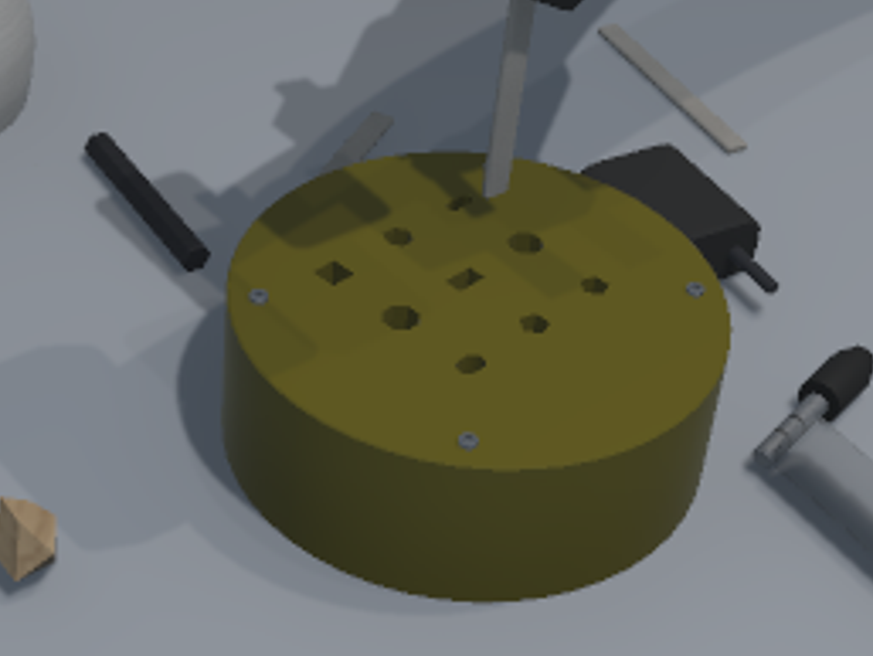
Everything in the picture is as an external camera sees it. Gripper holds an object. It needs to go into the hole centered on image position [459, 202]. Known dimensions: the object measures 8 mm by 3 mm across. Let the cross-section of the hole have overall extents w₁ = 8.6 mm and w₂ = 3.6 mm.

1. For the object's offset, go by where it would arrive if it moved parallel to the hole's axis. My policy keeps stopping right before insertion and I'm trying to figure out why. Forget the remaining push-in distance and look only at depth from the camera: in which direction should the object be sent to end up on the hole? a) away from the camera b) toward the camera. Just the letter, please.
a

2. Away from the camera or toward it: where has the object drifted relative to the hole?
Toward it

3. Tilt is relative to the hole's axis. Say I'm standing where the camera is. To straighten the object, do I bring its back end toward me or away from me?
Toward

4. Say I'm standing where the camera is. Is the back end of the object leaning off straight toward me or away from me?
Away

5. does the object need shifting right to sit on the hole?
no

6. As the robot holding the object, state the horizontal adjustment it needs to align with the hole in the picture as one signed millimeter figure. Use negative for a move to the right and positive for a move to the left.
+8.6 mm

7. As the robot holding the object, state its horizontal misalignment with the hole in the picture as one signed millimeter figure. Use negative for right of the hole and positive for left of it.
-8.6 mm
